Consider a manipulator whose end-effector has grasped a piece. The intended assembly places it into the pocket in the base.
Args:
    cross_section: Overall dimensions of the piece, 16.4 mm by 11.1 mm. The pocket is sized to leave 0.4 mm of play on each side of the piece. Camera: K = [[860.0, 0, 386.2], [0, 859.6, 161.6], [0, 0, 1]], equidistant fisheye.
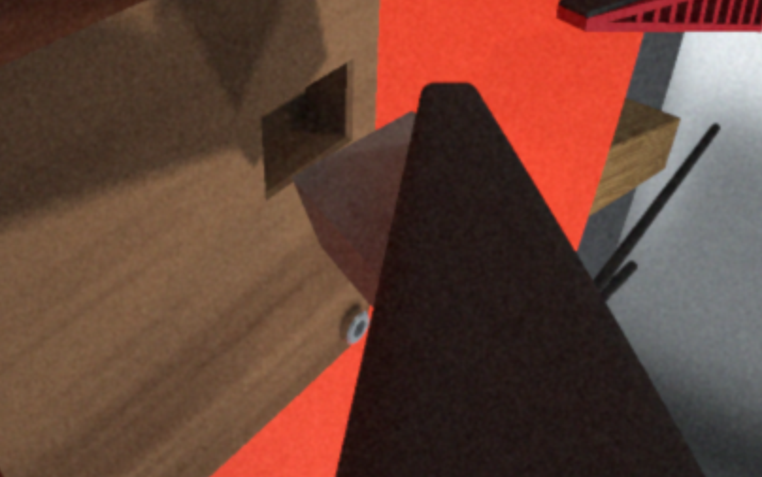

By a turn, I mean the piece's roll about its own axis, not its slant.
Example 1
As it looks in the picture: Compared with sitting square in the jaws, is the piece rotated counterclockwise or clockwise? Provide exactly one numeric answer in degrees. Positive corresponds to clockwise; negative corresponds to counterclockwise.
-15
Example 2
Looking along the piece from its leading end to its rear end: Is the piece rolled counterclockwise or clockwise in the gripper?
clockwise
